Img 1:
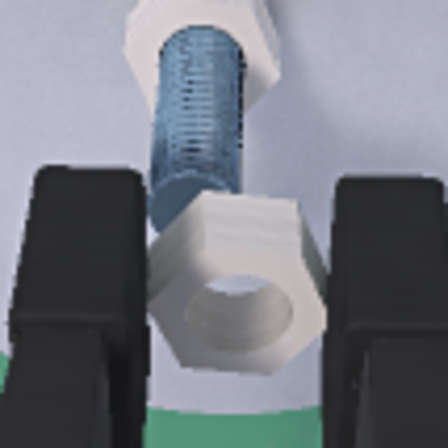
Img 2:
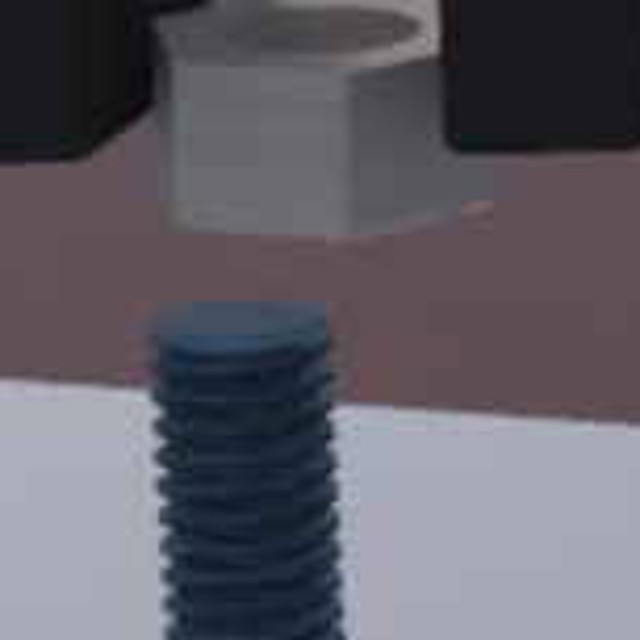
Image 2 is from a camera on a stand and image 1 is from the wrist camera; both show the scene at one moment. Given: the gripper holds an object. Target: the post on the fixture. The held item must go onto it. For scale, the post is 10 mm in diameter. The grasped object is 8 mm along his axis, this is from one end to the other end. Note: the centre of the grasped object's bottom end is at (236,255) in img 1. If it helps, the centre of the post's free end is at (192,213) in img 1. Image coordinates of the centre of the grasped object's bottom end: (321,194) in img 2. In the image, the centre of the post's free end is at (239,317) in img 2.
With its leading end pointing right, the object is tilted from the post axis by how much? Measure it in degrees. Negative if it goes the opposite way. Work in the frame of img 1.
-3
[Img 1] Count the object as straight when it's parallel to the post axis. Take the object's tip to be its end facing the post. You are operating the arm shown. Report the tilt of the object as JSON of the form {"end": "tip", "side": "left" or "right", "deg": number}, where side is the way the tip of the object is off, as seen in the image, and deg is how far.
{"end": "tip", "side": "left", "deg": 3}
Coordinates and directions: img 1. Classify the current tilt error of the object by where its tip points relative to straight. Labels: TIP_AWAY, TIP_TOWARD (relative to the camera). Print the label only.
TIP_TOWARD
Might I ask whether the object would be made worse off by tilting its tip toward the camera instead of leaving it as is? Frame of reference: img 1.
Yes
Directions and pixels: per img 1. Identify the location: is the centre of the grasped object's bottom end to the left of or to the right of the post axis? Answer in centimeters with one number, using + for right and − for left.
0.5
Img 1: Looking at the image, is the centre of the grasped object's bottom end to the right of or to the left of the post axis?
Right
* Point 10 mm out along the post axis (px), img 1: (188,275)
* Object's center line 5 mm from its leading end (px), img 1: (238,289)
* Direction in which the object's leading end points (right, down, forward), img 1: [-0.04, -0.77, 0.64]
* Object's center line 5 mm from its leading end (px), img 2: (320,98)
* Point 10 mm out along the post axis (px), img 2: (229,125)
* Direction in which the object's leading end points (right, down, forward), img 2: [0.06, 0.90, 0.43]
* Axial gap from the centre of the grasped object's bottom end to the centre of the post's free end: 0.6 cm
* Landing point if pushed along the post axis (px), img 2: (326,317)
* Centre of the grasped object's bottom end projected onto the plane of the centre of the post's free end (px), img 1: (237,216)
